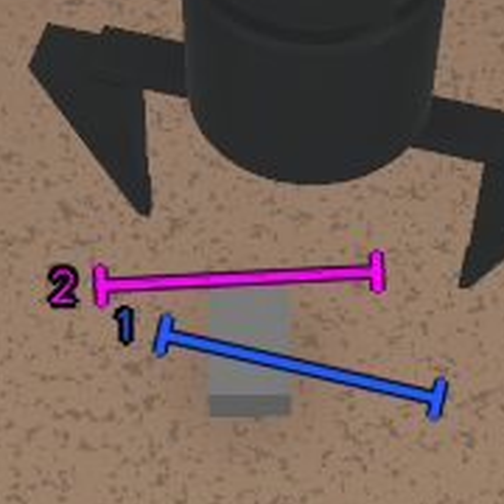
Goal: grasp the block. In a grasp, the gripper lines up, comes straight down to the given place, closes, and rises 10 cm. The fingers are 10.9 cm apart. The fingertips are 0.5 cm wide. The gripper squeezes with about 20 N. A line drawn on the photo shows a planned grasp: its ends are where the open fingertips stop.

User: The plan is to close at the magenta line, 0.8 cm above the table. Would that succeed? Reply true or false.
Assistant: false
